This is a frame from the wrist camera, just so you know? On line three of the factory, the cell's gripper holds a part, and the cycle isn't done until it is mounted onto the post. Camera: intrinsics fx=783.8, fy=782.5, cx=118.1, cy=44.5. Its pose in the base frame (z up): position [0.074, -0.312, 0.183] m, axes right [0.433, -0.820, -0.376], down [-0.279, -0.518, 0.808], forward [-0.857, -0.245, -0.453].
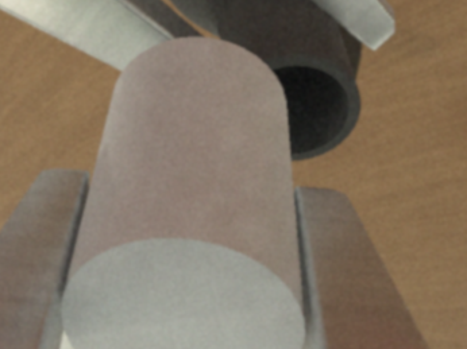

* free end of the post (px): (293, 111)
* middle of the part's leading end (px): (197, 110)
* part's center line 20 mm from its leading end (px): (187, 236)
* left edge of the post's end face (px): (226, 117)
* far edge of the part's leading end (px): (207, 177)
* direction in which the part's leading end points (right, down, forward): [0.13, -0.51, 0.85]
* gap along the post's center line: 2 mm
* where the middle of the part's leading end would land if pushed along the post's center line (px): (197, 98)
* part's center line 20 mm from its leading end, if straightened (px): (200, 238)
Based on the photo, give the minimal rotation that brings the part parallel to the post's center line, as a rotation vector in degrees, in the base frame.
[3, 2, -2]
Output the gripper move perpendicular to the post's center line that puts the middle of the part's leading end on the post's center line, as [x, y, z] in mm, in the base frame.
[4.4, -9.8, -3.0]
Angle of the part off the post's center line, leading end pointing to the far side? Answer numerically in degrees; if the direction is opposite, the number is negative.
1
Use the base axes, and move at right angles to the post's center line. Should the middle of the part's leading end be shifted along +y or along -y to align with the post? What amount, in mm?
10 mm -y
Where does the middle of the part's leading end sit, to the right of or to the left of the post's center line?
left
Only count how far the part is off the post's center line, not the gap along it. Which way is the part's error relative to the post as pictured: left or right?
Left
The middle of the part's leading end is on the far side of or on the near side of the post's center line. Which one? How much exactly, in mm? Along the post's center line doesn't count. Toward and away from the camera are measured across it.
3 mm to the near side
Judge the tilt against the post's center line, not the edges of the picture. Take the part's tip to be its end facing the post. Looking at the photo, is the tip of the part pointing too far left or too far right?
It's pointing too far right.
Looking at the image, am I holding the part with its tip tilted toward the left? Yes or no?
No
